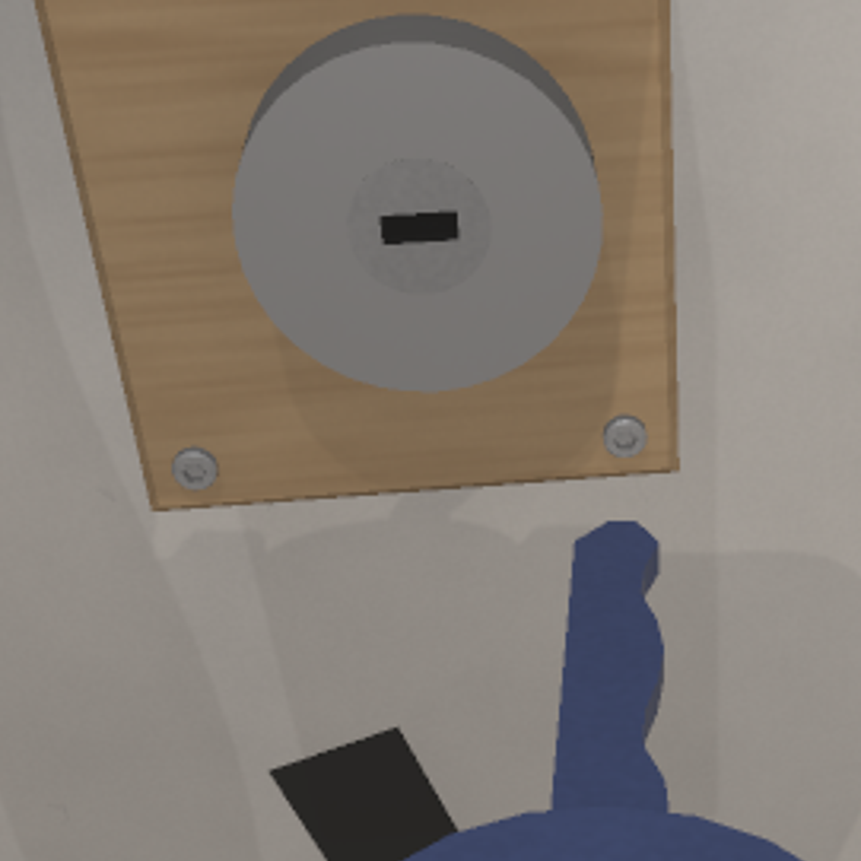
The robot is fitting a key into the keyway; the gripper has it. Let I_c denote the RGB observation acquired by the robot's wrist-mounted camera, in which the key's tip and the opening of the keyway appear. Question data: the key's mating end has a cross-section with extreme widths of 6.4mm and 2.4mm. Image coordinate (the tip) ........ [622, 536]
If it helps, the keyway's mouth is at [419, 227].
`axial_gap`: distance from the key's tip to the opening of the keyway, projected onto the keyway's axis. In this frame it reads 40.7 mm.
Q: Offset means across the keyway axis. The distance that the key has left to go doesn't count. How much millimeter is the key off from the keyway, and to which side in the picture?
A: 13.9 mm to the right
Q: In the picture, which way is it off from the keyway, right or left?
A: right
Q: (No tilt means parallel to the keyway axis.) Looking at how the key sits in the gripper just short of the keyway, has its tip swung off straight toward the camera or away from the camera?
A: Its tip has swung 4° away from the camera.
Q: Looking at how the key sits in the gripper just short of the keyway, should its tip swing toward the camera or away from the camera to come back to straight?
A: Its tip should swing 4° toward the camera.
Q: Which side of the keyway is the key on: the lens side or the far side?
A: the far side
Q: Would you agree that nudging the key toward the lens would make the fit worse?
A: No
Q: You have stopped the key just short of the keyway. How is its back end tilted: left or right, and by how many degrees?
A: Left, 6°
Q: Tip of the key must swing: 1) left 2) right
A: 1
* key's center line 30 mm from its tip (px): [612, 801]
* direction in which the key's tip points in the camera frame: [0.02, -0.51, 0.86]
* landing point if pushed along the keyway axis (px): [583, 290]
